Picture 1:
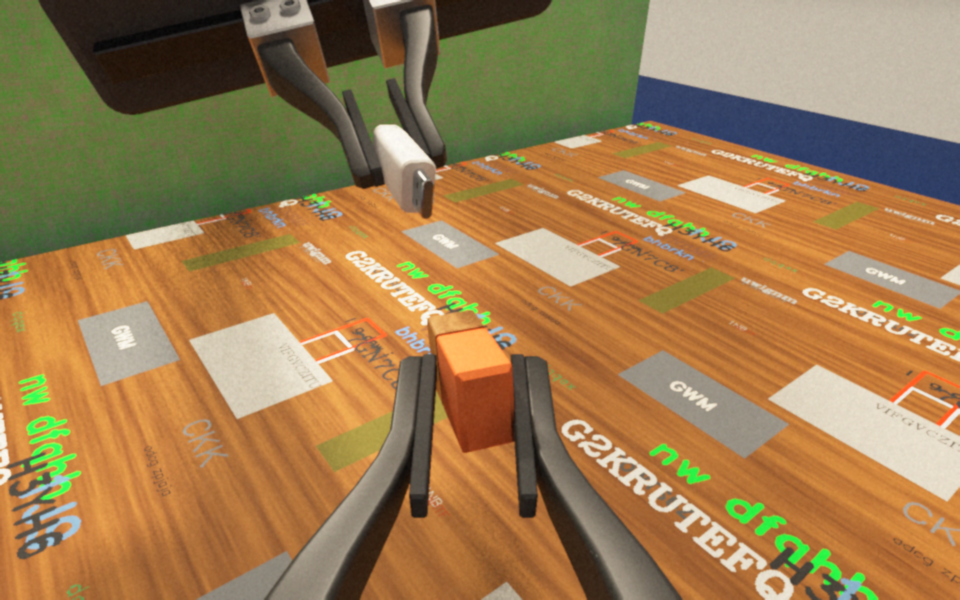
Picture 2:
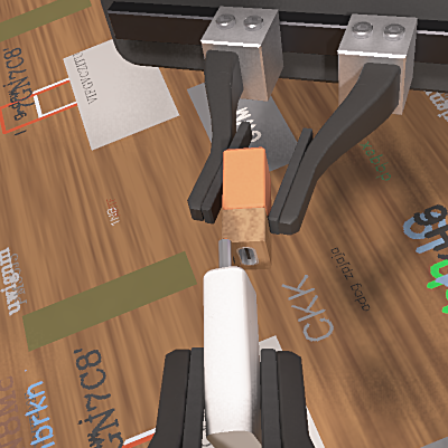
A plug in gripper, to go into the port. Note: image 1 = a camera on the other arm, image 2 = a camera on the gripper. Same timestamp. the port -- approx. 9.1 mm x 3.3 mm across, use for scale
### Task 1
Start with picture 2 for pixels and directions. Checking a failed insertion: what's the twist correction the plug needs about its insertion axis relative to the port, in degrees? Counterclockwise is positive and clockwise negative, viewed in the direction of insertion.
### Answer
-7°
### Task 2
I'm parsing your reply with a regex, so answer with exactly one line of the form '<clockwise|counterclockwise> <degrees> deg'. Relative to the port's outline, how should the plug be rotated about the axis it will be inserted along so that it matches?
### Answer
clockwise 7 deg
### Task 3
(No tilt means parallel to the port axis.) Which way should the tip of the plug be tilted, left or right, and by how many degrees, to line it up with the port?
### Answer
Right, 2 degrees
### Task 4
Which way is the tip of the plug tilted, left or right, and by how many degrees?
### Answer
Left, 2 degrees
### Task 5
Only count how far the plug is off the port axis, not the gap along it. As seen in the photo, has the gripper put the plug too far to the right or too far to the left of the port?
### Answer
It has put it too far to the left.
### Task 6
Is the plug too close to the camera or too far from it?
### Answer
Too close
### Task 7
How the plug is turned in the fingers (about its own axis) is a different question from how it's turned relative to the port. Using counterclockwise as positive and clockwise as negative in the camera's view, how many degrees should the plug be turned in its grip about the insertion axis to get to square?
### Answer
-16°
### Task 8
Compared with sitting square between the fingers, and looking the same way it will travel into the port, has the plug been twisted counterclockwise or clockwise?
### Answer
counterclockwise
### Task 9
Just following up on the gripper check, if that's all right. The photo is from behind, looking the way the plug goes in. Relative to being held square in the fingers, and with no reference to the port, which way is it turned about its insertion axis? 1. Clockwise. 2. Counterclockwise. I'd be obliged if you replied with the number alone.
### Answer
2
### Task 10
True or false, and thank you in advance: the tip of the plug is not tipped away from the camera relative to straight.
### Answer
False
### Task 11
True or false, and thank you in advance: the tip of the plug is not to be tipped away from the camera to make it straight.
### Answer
True
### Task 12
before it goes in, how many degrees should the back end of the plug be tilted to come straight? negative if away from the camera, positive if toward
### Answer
-10°
